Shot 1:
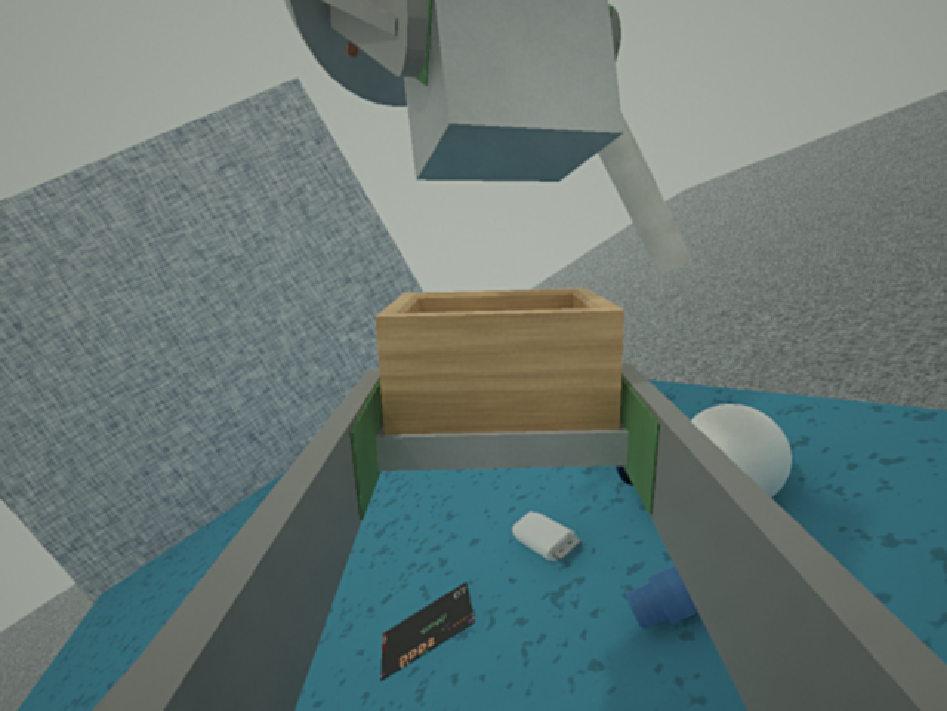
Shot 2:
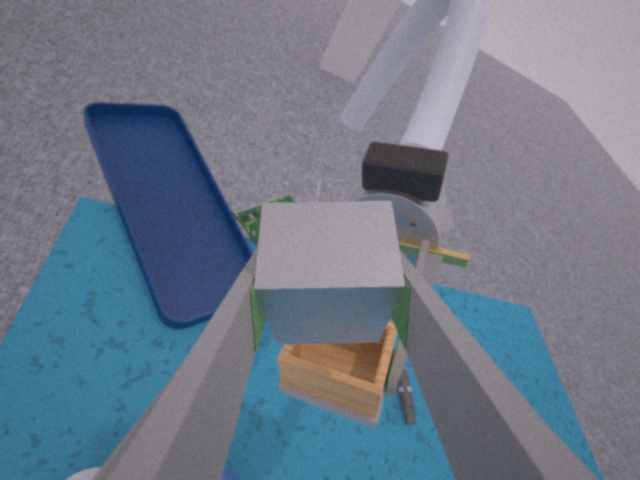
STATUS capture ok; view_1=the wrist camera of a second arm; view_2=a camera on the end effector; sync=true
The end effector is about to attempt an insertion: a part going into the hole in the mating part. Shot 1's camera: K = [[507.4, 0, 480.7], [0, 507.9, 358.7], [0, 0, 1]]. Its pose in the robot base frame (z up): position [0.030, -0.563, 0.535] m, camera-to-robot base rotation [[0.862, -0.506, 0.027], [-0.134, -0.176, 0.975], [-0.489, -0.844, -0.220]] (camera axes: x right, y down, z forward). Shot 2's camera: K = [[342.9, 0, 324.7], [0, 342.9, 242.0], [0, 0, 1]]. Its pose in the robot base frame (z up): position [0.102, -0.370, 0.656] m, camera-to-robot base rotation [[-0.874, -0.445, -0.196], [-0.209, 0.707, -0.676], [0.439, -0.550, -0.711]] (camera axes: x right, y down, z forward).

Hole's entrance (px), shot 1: (497, 300)
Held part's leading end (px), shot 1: (513, 157)
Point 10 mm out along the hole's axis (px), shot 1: (496, 255)
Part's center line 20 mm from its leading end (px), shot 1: (503, 69)
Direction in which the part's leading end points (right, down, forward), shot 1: [0.12, 0.99, 0.00]
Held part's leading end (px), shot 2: (327, 308)
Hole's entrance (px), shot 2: (340, 340)
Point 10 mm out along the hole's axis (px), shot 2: (341, 328)
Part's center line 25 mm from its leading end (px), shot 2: (327, 281)
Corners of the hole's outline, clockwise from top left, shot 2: (313, 305), (388, 328), (373, 382), (289, 353)
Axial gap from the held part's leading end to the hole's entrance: 31 mm
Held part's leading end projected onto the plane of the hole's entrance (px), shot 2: (326, 349)
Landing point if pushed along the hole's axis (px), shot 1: (515, 295)
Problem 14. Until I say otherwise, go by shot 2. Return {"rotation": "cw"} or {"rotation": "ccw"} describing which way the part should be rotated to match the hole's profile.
{"rotation": "cw"}
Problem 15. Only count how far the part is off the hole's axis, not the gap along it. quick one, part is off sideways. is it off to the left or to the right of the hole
to the left
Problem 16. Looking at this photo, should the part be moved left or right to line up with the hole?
It should be moved right.
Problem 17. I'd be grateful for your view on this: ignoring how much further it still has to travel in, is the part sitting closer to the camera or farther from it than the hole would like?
closer
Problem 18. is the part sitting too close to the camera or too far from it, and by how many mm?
too close to the camera, 5 mm
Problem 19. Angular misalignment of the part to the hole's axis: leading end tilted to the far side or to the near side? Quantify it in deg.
15° to the far side
